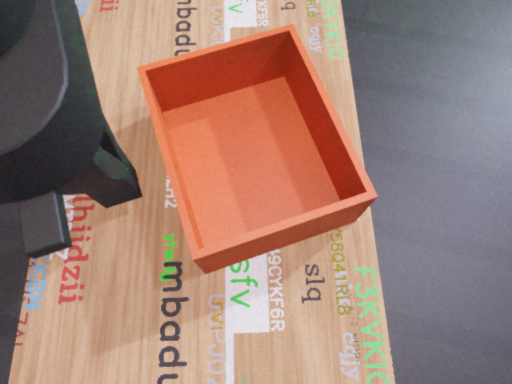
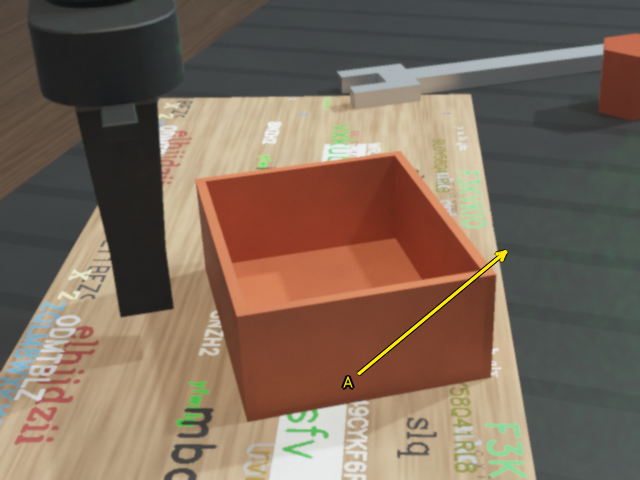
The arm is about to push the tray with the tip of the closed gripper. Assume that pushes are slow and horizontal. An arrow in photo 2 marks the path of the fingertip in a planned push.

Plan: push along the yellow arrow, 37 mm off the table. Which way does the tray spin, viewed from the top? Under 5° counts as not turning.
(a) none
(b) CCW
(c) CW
b
